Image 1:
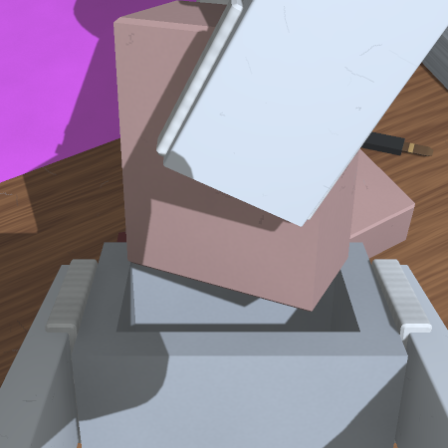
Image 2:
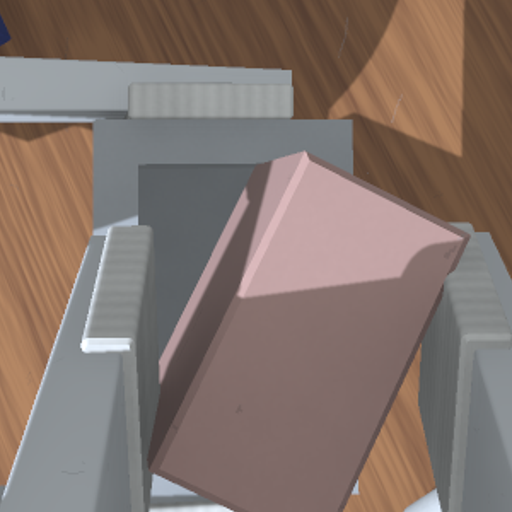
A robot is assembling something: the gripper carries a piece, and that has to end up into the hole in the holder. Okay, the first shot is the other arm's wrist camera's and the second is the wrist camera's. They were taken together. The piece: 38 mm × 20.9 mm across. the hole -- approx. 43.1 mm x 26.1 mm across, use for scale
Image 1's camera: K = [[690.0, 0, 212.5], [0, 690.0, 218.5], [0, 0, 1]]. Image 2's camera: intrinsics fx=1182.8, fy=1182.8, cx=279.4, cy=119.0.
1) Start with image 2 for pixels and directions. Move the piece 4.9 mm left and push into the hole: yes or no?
No. Twist the piece 27 degrees counterclockwise, as seen from its back end. Then make that move, and push it straight in.
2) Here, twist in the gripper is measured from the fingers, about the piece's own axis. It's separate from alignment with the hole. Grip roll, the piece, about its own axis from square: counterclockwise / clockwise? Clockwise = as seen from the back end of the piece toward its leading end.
clockwise
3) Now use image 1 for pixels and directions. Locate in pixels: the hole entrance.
[236, 291]
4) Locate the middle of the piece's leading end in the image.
[238, 262]
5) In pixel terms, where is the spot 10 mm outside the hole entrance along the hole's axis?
[236, 246]
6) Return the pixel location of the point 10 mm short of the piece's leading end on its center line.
[239, 217]
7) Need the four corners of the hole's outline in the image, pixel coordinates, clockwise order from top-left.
[131, 257], [336, 257], [360, 331], [116, 331]
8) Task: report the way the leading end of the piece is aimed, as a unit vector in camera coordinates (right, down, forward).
[0.00, 0.89, 0.45]
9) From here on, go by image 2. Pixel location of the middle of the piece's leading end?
[261, 312]
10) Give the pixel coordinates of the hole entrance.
[226, 307]
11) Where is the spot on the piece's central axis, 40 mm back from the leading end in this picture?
[304, 343]
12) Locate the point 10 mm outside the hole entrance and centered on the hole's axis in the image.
[232, 313]
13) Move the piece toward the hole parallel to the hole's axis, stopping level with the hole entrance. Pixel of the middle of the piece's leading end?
[258, 310]
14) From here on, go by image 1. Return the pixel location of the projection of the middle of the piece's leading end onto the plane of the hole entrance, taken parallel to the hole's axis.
[238, 278]
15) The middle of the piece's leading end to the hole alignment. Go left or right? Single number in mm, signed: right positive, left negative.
-0.3
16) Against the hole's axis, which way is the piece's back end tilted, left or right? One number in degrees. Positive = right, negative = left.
0
